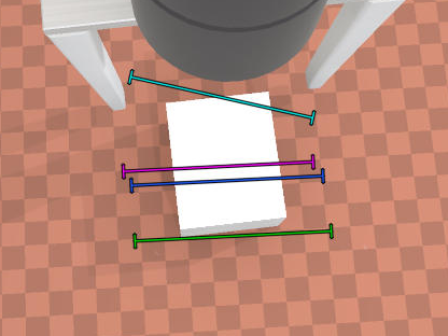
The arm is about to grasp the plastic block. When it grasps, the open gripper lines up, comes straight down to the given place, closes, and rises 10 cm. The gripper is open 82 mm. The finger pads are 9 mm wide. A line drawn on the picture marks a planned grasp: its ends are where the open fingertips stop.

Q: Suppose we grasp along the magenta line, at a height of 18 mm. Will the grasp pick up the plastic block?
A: Yes.
